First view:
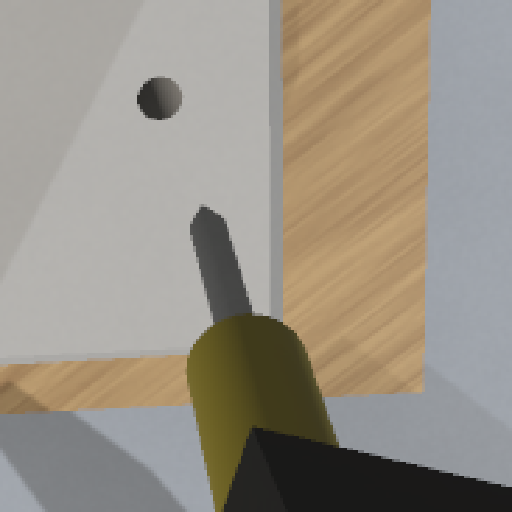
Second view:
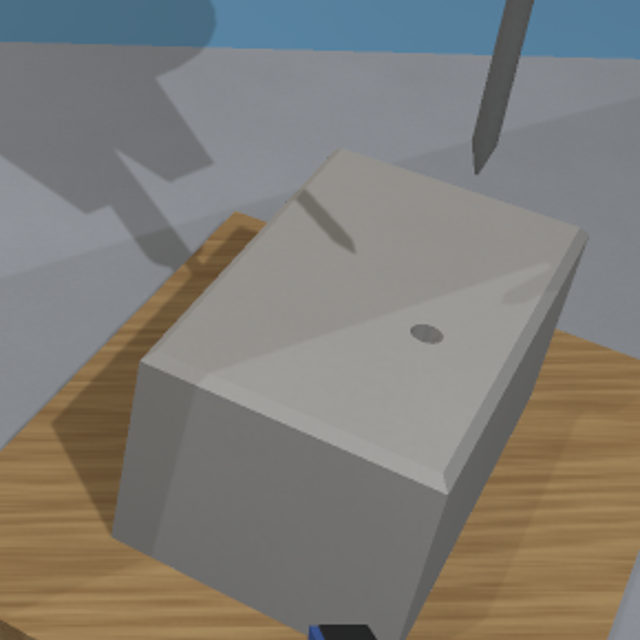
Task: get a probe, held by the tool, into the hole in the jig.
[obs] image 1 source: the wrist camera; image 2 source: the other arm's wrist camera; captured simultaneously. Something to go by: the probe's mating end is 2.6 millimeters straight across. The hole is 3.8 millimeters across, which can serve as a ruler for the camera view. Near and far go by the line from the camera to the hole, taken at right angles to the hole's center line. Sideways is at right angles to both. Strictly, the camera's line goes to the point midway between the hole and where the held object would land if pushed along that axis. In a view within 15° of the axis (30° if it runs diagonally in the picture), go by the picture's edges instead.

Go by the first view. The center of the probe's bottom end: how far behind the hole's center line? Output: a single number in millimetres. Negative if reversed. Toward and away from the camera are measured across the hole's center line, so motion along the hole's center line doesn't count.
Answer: 1
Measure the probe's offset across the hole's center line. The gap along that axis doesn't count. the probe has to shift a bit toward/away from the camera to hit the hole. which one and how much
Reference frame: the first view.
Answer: toward, 1 mm
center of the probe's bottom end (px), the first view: [202, 207]
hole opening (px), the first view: [159, 98]
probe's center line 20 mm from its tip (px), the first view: [235, 326]
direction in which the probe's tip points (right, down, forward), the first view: [0.03, -0.29, 0.96]
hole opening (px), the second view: [426, 333]
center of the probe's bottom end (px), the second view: [476, 174]
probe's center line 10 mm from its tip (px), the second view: [497, 92]
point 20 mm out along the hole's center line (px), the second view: [469, 190]
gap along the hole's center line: 23 mm
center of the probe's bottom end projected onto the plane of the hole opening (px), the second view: [427, 337]
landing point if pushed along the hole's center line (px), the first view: [163, 106]
